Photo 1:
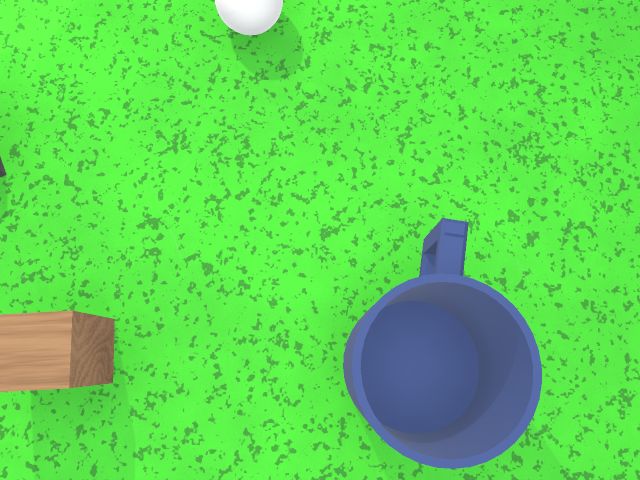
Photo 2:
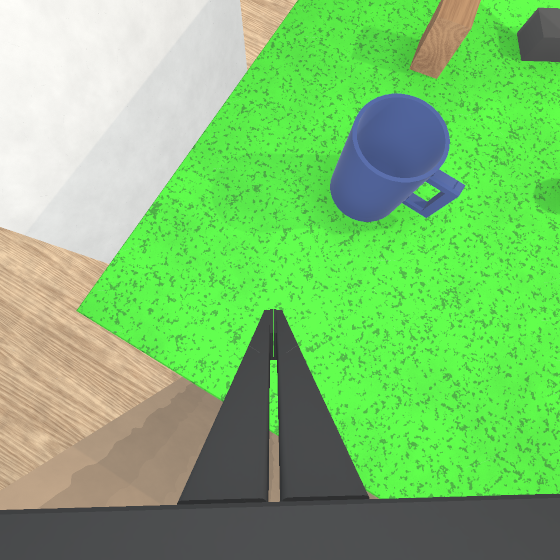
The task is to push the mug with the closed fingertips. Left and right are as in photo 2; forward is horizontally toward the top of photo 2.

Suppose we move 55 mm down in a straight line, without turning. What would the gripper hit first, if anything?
Nothing
